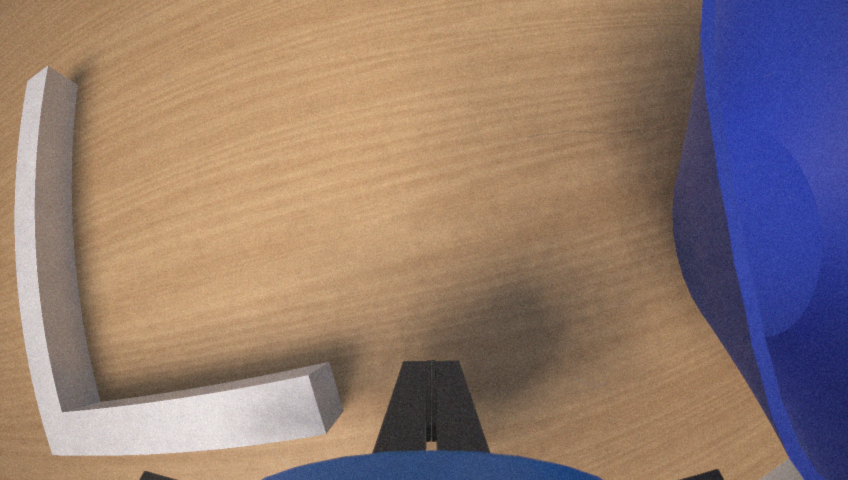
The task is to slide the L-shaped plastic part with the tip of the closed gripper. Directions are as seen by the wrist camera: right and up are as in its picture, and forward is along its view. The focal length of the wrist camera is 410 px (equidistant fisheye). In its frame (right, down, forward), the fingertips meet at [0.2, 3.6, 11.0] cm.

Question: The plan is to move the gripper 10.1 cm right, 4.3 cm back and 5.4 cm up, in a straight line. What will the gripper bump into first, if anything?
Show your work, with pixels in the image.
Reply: Path of the gripper's tip: [431, 367] to [824, 168]
Height above the table: 1.1 cm to 5.9 cm
After 1.6 cm, the body of the gripper hits the bowl at [792, 452].
Answer: The bowl

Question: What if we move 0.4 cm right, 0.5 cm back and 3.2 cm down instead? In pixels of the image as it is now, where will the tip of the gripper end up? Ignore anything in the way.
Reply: [446, 471]
